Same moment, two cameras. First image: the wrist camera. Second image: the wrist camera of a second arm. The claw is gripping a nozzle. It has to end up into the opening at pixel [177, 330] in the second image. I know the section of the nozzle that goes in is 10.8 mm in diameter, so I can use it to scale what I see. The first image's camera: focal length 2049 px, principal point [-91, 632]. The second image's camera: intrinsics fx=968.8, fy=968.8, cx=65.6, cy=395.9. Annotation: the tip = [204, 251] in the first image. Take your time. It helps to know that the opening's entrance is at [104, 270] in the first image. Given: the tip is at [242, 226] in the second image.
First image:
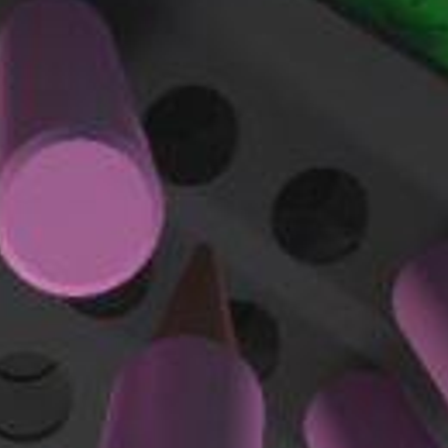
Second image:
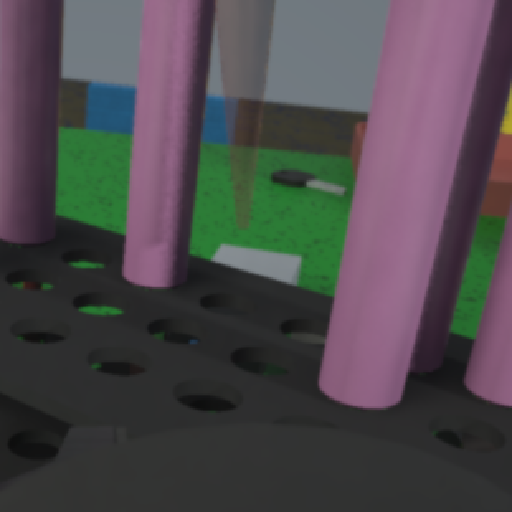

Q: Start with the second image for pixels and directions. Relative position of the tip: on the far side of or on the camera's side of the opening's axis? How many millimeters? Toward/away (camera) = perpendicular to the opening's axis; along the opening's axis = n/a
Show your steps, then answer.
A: The second image: tip at [242, 226], opening at [177, 330]
The first image: tip at [204, 251], opening at [104, 270]
Let g be the gap along the axis, d the offset away from the second image's camera, and s the offset to the right in the second image
s ≈ 9.5 mm
In the second image it looks 20.0 mm out along the axis: 0.92 g + 0.4 d - 0.01 s = 20.0
In the first image it looks 0.1 mm out along the axis: 0.25 g - 0.95 d + 0.21 s = 0.1
Solving: g = 18.8 mm, d = 6.9 mm
Answer: 6.9 mm to the far side

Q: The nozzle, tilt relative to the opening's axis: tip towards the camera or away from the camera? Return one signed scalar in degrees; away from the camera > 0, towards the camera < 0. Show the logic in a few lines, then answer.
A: If it were straight, the nozzle would be seen about 73° from end-on
It's seen about 69° from end-on
Its rear end leans 73 - 69 = 4° towards the camera, so its tip points away from the camera
Answer: +4

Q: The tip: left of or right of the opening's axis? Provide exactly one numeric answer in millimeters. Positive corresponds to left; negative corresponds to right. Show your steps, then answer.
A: Tip at [242, 226], opening at [177, 330]
Gap along the axis ≈ 18.9 mm
Pushed straight in, it lands at [230, 321]
Its miss has a component of 50.8 px right
Scale that way ≈ 5.33 px/mm
Offset = 50.8 / 5.33 = 9.5 mm
Answer: -9.5

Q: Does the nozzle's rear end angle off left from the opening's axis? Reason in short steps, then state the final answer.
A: Tip at [242, 226]
30 mm back along its center line: [244, 56]
If it were straight, that would be at [266, 54]
The difference has a component of 21.6 px left
At about 6.04 px/mm, that's 21.6 / 6.04 = 3.6 mm
Its rear end leans asin(3.6 / 30) = 7° that way, so its tip points right
Answer: Yes
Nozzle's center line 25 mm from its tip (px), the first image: [195, 330]
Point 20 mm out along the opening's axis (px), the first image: [113, 317]
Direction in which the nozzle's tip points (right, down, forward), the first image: [0.16, -0.46, 0.87]
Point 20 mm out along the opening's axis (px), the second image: [188, 227]
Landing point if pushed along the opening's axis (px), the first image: [189, 212]
